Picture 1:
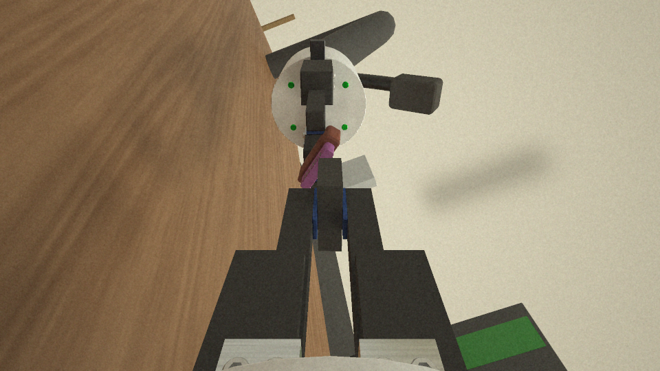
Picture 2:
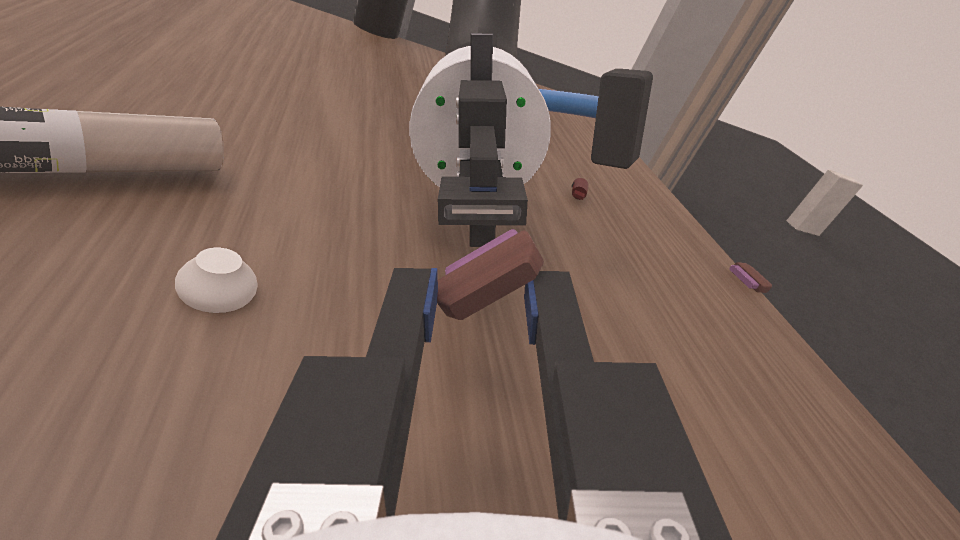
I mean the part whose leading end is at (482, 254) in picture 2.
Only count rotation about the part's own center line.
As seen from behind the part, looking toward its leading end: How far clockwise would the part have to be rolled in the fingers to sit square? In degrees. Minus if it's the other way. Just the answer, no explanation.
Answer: 31

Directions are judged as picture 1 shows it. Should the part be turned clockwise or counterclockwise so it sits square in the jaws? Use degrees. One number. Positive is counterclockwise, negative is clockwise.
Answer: 31

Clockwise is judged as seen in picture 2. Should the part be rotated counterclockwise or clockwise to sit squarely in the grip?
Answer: Clockwise
